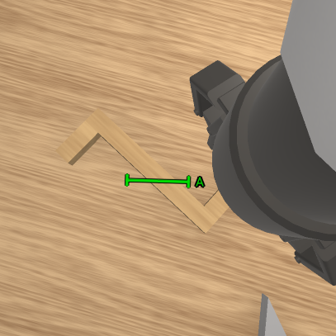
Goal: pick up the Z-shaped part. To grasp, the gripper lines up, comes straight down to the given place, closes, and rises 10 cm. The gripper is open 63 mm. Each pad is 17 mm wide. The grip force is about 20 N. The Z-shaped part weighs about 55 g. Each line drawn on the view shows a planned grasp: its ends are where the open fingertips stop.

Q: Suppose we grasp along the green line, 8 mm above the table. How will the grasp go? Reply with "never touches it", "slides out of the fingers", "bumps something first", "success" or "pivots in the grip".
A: success
